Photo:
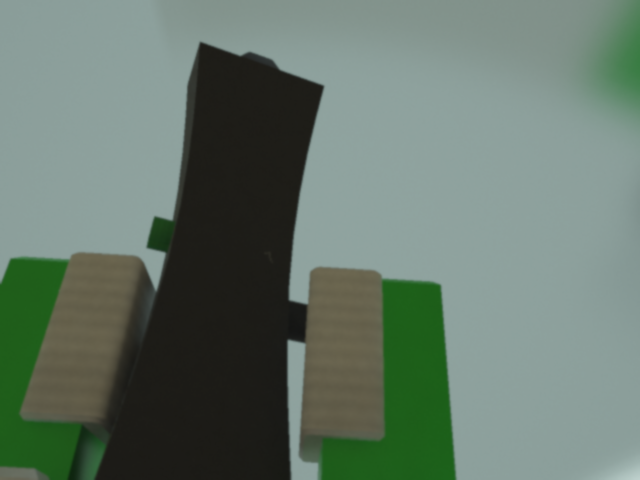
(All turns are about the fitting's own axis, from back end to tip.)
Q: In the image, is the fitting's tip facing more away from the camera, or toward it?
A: Away
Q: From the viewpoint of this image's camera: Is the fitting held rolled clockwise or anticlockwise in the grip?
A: Clockwise
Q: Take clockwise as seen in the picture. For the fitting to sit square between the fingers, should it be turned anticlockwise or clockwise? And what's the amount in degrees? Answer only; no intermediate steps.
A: Anticlockwise, 20°
